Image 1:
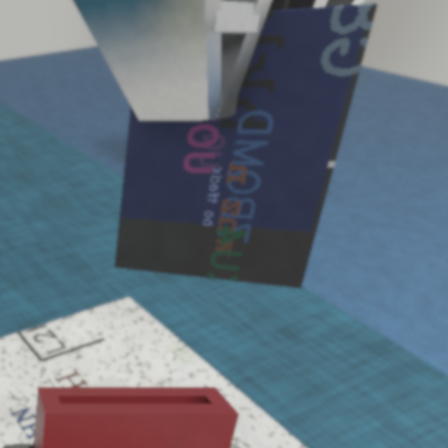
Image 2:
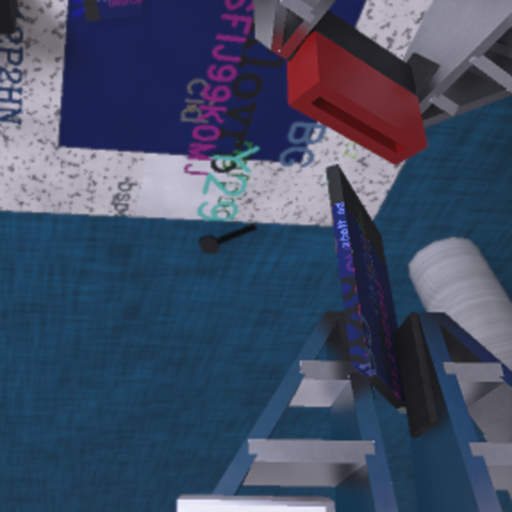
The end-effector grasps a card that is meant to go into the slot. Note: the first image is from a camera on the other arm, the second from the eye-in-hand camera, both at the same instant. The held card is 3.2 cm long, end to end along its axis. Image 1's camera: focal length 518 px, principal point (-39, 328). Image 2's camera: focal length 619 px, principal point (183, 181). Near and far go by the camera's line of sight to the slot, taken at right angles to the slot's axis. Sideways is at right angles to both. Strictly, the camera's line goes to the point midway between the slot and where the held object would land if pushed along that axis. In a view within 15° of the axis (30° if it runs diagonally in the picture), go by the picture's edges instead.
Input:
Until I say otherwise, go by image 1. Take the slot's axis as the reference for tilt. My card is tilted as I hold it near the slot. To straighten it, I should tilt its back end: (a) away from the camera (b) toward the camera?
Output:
a
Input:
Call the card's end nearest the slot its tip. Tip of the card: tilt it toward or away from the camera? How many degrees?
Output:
Toward, 2°
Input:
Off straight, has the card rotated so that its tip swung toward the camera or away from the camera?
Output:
Away from the camera
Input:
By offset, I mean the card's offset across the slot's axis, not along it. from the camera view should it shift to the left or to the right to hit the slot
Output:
to the left
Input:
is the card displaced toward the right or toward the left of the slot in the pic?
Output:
toward the right
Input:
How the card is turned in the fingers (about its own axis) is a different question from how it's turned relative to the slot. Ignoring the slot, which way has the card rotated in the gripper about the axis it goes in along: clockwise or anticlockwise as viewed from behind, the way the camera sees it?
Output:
anticlockwise
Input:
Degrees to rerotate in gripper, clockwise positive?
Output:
+29°
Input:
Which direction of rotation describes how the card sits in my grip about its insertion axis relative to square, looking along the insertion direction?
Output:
Counterclockwise
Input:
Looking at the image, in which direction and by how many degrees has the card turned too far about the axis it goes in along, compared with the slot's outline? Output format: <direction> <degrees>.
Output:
clockwise 26
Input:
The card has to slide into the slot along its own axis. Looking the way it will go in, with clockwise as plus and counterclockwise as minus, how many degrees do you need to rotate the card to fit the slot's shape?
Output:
-26°
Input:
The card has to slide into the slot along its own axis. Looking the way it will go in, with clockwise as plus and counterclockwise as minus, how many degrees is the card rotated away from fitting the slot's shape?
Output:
+26°
